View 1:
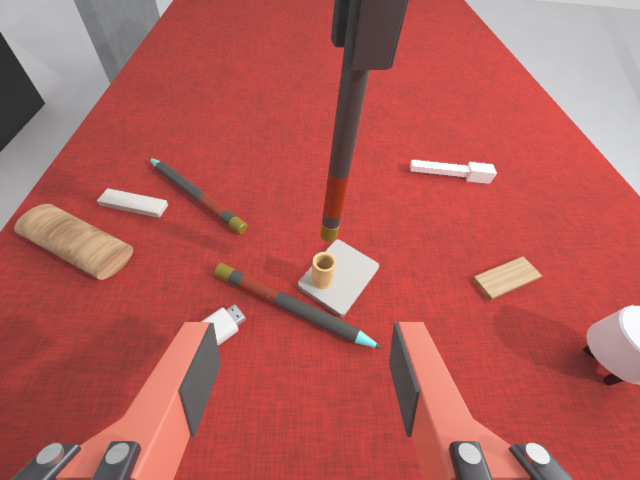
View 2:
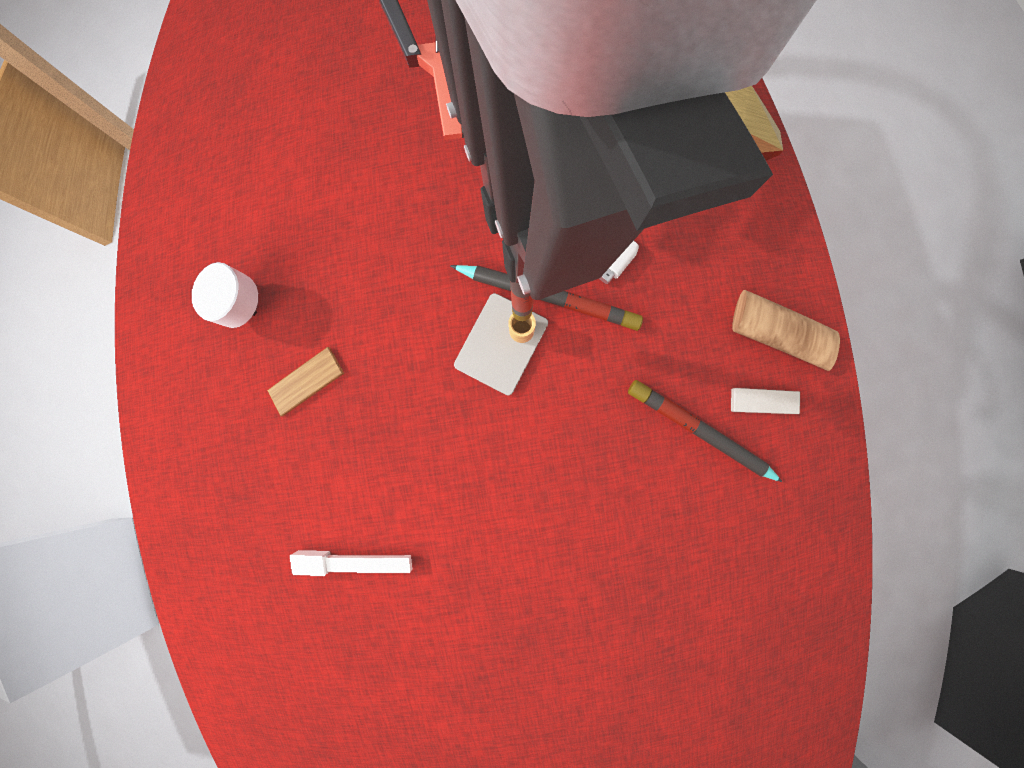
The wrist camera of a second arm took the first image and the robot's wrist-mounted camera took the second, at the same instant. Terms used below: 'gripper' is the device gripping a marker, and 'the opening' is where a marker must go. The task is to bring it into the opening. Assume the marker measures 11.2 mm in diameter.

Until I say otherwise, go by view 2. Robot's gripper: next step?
It's lined up and straight, so guide it straight in.
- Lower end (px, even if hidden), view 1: (328, 236)
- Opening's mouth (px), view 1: (324, 261)
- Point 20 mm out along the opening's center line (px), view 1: (327, 245)
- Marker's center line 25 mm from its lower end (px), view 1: (332, 210)
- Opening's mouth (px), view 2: (521, 323)
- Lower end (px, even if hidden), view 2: (522, 311)
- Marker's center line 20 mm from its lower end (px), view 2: (522, 303)
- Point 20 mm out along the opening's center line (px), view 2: (522, 316)
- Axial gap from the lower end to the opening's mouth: 30.8 mm
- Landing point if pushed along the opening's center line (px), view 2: (521, 322)
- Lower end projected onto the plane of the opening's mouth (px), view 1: (324, 261)
